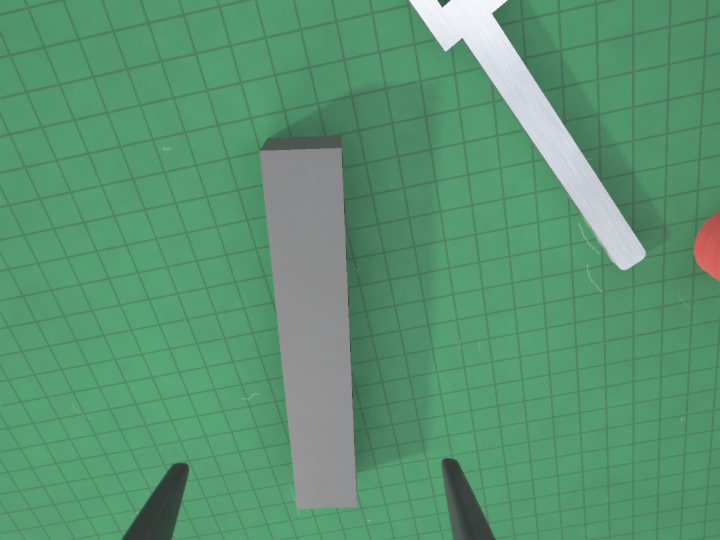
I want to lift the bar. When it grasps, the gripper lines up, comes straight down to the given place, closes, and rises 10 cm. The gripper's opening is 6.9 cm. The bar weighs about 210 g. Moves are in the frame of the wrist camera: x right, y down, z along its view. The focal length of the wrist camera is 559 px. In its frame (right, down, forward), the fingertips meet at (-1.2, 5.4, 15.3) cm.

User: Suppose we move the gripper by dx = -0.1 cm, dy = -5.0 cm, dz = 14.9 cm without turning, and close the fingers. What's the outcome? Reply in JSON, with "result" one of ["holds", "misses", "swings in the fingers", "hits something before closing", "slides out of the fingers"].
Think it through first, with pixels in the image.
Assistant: Open fingertips: (270, 276) and (398, 275)
Their height above the table: 0.6 cm
Way in: clear.
The fingers overlap it by 2.2 cm from their tips.
Width at the pads: 3.6 cm
Once gripped, the pads press on it head-on.
Weight: about 210 g
Center of mass: (317, 342), 3.7 cm horizontally from the middle of where it's gripped
The pads can hold that.
Answer: {"result": "holds"}

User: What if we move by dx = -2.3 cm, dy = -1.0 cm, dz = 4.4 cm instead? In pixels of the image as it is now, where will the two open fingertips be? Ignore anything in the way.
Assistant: (163, 395) and (359, 392)

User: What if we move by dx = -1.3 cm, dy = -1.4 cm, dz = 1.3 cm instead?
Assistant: (157, 403) and (390, 399)

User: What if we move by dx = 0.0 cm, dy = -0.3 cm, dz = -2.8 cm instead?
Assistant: (150, 500) and (459, 494)

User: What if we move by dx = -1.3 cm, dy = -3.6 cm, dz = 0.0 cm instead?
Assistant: (140, 335) and (392, 332)

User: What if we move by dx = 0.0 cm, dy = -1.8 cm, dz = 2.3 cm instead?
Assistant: (211, 382) and (430, 379)

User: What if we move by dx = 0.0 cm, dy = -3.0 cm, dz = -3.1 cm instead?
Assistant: (145, 377) and (461, 373)

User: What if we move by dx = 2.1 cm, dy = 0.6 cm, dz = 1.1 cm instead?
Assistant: (273, 476) and (507, 472)
